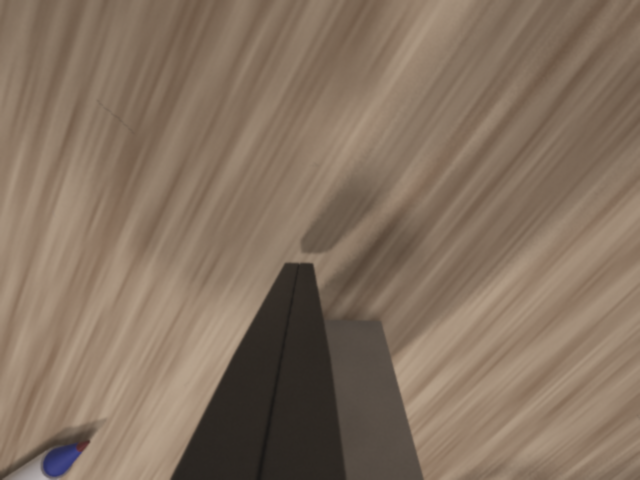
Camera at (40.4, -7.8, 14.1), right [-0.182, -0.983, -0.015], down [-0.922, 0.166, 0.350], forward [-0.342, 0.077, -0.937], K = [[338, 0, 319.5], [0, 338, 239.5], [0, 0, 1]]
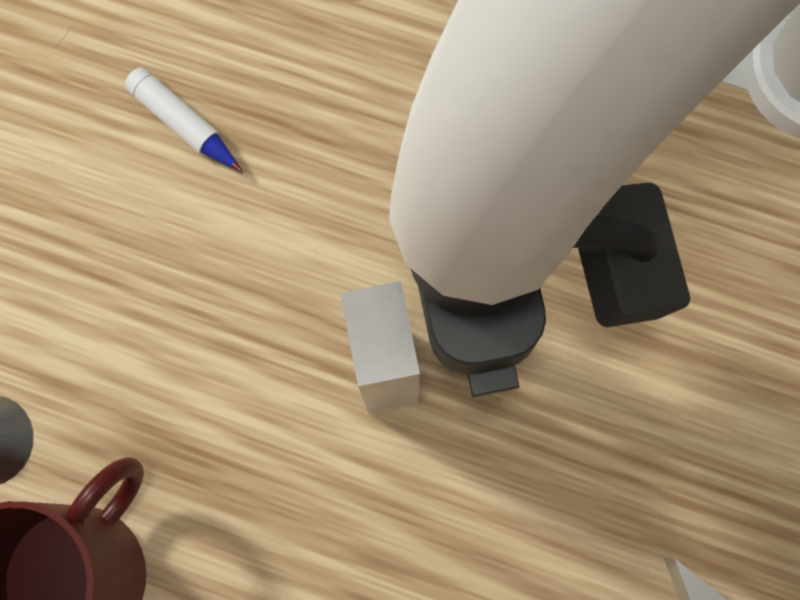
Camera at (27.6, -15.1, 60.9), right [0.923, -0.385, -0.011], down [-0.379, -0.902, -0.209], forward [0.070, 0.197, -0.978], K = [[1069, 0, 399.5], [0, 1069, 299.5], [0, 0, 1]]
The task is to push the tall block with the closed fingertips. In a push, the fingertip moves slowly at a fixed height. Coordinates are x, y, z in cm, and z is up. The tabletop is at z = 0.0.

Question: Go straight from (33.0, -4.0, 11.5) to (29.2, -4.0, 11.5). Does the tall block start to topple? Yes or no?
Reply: Yes
